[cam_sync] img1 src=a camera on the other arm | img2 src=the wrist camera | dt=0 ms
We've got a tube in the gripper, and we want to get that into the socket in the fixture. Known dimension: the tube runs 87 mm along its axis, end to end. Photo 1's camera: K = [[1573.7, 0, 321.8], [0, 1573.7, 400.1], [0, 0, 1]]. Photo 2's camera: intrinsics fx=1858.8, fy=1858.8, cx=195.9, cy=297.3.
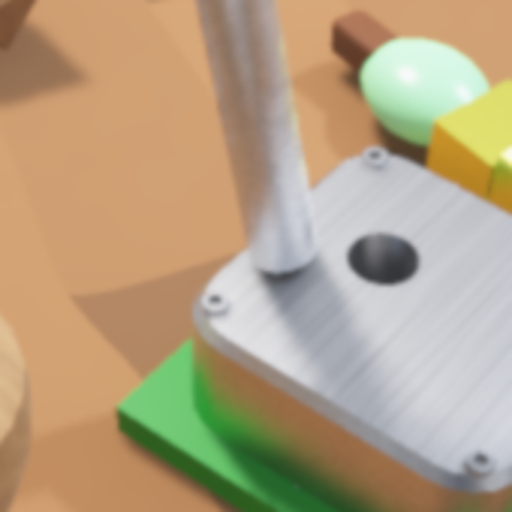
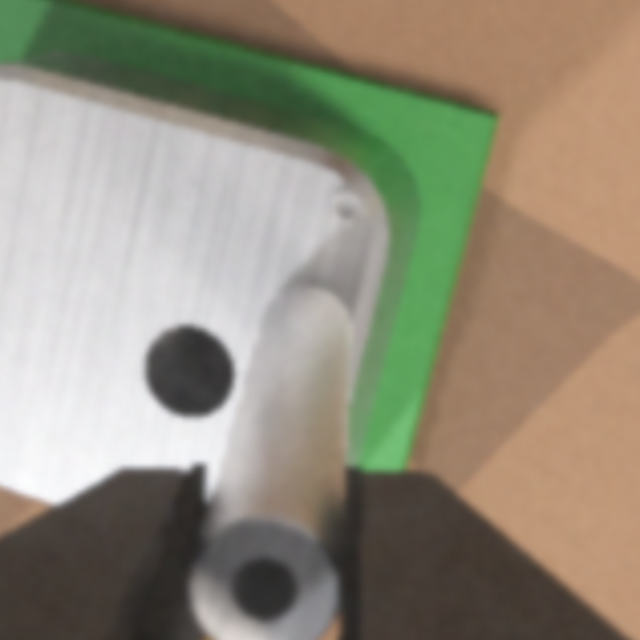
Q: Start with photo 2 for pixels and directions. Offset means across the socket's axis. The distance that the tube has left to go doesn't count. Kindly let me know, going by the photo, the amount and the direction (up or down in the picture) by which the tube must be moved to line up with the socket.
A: Down, 6.2 mm
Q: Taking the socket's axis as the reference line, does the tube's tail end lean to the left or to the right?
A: right
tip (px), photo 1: (283, 248)
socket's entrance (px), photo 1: (383, 258)
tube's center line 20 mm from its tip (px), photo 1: (263, 146)
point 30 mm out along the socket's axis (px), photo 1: (404, 111)
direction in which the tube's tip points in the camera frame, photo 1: [0.13, 0.68, 0.72]
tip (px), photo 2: (305, 331)
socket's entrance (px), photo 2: (189, 372)
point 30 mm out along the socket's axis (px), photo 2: (103, 438)
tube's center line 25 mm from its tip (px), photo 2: (296, 383)
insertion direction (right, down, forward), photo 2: [0.30, -0.20, 0.94]
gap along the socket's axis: 1.3 mm
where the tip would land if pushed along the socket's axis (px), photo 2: (307, 329)
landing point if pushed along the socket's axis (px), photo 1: (282, 254)
